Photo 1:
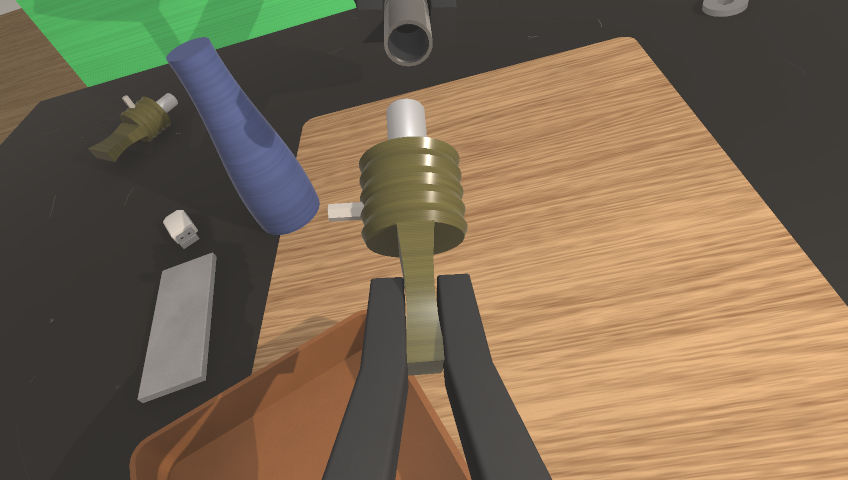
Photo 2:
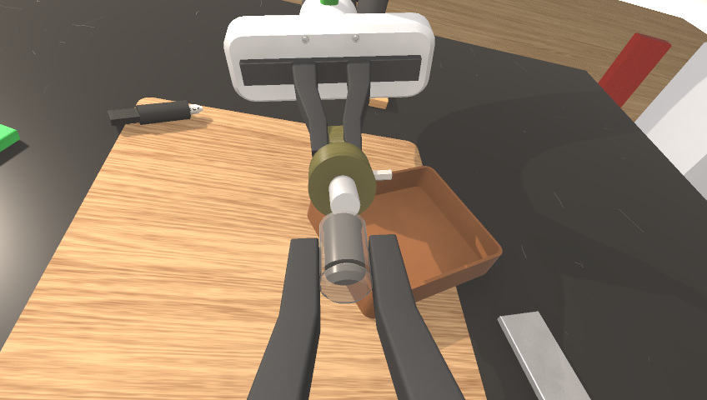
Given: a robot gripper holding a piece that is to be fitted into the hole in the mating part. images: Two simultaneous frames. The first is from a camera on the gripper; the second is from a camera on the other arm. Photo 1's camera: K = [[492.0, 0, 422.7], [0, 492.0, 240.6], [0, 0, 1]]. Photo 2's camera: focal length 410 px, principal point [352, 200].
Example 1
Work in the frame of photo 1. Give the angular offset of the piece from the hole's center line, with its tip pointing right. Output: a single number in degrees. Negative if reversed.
-1
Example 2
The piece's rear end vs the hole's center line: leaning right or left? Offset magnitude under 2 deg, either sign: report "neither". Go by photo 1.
neither
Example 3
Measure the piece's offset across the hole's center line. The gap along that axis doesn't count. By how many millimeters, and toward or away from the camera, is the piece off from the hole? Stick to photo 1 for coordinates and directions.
11 mm away from the camera.
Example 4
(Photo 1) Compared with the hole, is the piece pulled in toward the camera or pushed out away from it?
Pushed out
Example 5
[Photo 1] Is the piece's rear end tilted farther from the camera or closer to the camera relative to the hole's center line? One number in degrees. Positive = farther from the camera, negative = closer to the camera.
19
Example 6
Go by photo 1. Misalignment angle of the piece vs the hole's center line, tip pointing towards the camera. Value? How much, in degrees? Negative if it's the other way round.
19
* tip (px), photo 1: [405, 110]
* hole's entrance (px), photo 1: [408, 44]
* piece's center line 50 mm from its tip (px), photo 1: [416, 249]
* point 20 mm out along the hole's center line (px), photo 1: [410, 75]
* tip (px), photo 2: [345, 206]
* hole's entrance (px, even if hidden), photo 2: [342, 227]
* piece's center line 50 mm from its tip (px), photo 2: [339, 168]
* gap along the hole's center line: 23 mm
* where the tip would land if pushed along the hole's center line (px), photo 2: [348, 247]
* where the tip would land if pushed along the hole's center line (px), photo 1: [403, 73]
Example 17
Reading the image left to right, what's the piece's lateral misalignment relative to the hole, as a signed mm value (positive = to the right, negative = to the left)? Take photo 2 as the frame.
+2 mm
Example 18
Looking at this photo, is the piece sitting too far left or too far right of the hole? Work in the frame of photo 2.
It's sitting too far right.
